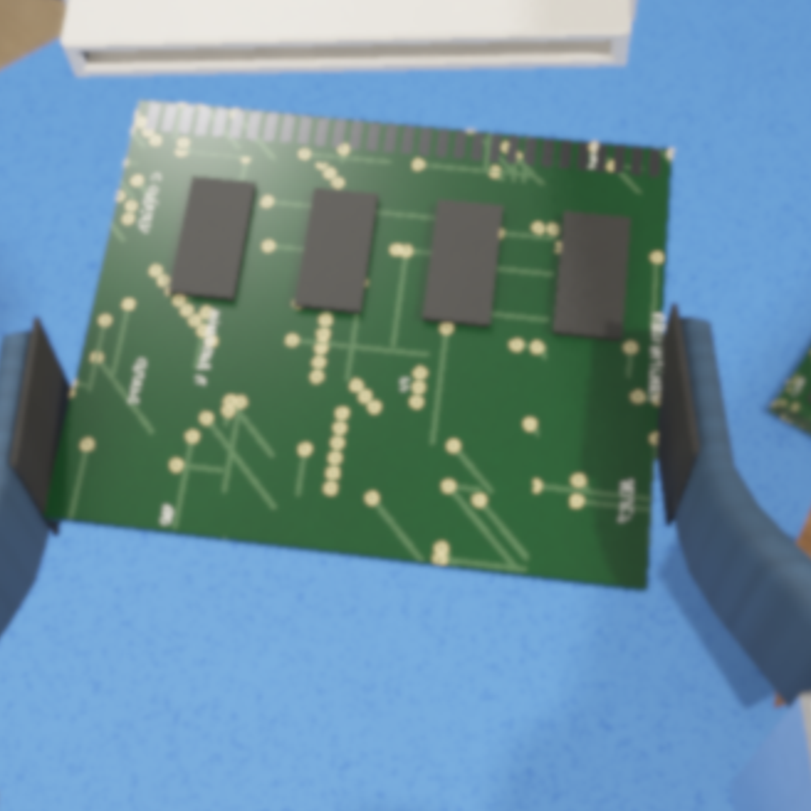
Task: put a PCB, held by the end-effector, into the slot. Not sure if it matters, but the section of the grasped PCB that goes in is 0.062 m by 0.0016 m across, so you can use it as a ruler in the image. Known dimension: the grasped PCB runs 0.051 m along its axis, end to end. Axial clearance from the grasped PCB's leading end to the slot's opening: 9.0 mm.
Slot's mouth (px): (342, 55)
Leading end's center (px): (401, 126)
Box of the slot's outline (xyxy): [82, 43, 610, 67]
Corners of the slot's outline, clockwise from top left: (82, 54), (610, 43), (608, 57), (88, 67)
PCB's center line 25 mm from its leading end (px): (373, 323)
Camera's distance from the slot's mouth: 15.8 cm
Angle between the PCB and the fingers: 13°
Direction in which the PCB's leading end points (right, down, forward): [0.13, -0.92, 0.36]
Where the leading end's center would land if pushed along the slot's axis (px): (404, 66)
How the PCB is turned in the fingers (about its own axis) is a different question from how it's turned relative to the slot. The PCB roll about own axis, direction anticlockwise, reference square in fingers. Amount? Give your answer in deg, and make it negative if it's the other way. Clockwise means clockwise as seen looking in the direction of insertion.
+1
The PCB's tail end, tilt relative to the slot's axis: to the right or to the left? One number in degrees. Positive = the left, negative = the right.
+5
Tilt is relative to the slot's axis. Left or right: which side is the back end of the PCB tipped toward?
Left
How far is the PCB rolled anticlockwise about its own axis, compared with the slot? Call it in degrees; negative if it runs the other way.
-2
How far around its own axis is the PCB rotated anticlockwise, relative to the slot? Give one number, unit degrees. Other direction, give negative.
-2
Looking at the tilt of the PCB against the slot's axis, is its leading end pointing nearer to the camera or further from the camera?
Nearer
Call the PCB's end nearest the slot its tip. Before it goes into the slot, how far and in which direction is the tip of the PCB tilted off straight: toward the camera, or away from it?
7° toward the camera
